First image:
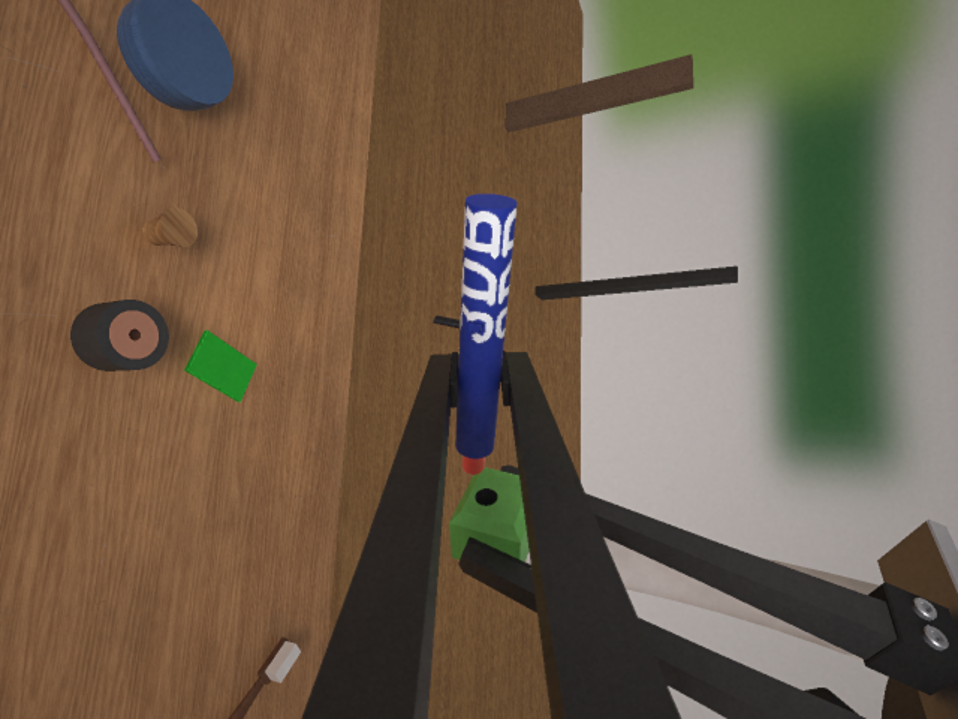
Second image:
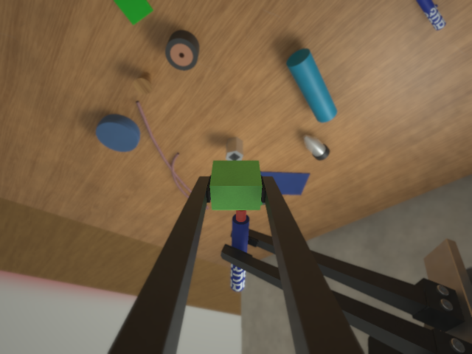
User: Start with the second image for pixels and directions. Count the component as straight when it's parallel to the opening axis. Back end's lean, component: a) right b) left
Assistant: b
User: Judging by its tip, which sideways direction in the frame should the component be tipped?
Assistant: Left
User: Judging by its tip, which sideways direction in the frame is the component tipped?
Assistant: Right
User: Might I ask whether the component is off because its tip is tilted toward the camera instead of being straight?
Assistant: No
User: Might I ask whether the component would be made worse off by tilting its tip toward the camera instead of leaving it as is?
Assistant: No
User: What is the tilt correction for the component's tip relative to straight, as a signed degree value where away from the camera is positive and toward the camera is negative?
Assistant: -4.6°
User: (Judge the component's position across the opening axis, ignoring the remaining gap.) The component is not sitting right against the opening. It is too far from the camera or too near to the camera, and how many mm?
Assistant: Too far from the camera, by 3 mm.
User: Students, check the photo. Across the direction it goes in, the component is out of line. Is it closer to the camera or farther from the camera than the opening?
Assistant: Farther
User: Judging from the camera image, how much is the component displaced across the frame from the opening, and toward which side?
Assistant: 1 mm toward the right
